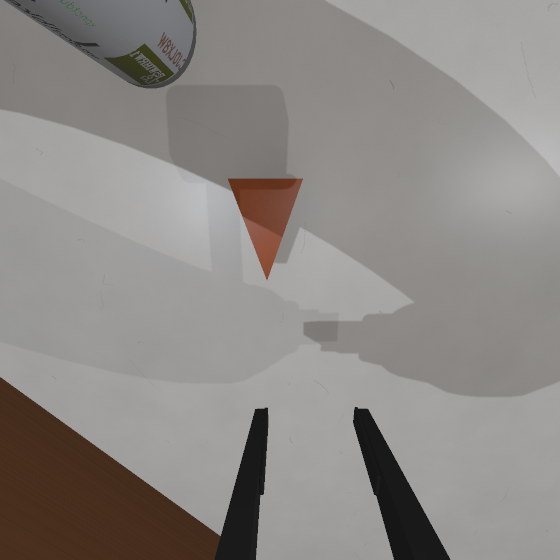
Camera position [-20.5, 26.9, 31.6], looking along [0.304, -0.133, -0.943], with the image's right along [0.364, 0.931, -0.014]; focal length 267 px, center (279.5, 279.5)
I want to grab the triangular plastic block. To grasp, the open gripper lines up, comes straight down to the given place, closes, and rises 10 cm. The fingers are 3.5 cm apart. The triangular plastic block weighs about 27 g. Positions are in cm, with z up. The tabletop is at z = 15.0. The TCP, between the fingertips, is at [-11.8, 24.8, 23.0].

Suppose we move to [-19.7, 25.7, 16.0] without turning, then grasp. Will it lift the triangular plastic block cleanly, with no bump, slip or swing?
Yes

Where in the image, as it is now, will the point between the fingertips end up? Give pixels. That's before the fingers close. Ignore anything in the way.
[269, 208]

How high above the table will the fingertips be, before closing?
1.0 cm

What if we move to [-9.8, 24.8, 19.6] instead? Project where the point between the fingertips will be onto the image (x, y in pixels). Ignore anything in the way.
[317, 391]

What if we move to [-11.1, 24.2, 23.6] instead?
[304, 442]

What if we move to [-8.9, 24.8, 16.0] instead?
[315, 363]

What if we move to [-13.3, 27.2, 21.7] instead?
[349, 349]

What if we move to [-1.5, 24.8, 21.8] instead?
[368, 528]

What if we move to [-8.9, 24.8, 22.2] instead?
[329, 446]

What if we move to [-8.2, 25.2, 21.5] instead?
[340, 440]
